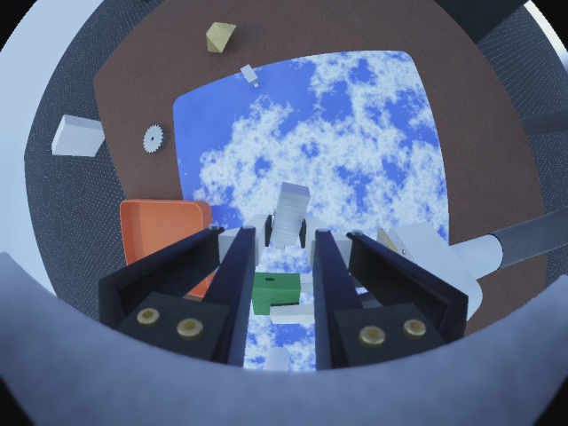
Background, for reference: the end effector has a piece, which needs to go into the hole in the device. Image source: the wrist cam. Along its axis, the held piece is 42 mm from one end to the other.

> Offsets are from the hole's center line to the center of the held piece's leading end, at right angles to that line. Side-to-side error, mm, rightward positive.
7 mm
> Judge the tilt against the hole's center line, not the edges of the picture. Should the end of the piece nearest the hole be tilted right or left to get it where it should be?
right
